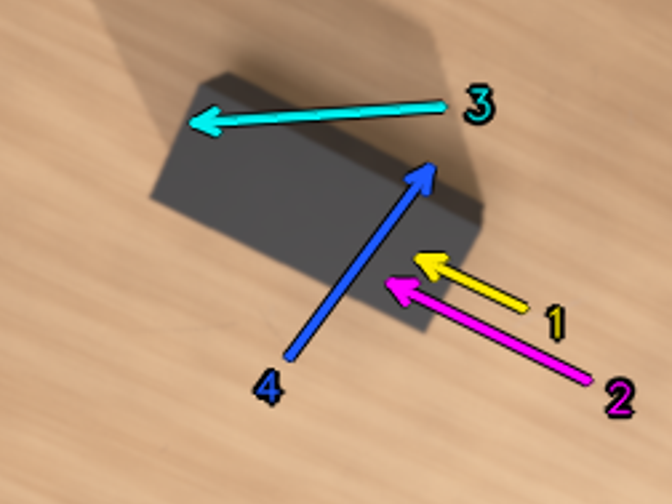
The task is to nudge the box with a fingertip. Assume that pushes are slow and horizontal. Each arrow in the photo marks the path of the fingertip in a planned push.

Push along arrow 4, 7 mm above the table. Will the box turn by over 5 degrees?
Yes.
